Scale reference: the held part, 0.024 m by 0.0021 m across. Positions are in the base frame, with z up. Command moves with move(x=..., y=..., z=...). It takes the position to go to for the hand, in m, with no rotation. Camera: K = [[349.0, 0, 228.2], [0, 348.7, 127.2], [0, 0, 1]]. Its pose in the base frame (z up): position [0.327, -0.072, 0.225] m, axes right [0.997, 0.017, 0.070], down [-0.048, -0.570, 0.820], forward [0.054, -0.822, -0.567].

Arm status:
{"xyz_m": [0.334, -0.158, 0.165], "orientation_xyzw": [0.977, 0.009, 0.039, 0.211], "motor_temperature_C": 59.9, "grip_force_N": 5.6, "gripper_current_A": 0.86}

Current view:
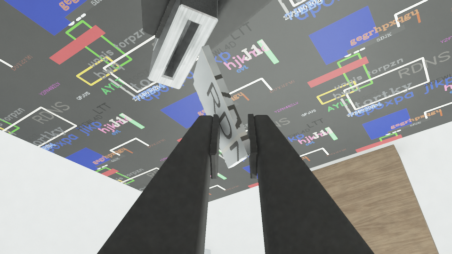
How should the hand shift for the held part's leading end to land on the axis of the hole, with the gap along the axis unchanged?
move(x=0.327, y=-0.162, z=0.165)
